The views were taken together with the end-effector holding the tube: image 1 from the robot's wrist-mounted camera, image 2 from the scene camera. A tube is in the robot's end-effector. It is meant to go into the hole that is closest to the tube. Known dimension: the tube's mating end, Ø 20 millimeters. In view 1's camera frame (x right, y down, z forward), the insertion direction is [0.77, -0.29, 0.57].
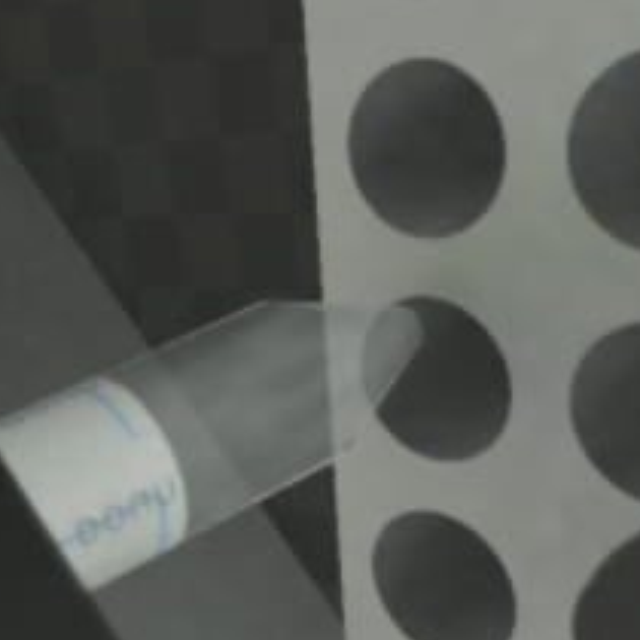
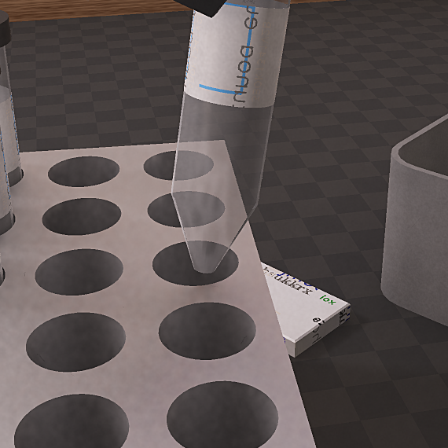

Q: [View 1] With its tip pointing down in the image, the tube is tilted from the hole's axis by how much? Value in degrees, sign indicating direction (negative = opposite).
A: -2
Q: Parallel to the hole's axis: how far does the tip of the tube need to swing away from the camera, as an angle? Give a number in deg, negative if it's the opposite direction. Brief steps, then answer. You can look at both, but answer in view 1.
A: Tip at [407, 326]
50 mm back along its center line: [63, 495]
If it were straight, that would be at [104, 458]
The difference has a component of 61.4 px away from the camera
At about 5.92 px/mm, that's 61.4 / 5.92 = 10.4 mm
Its tail end leans asin(10.4 / 50) = 12° that way, so its tip points towards the camera
Answer: 12
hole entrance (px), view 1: [432, 380]
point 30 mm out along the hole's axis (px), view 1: [271, 458]
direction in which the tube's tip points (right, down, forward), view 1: [0.84, -0.38, 0.39]
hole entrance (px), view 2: [195, 262]
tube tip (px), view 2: [204, 268]
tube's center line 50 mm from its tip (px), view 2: [234, 58]
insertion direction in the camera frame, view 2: [0.01, 0.89, 0.46]
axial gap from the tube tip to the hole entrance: 2.5 mm
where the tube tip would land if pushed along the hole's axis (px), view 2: [204, 277]
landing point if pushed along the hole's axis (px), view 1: [419, 321]
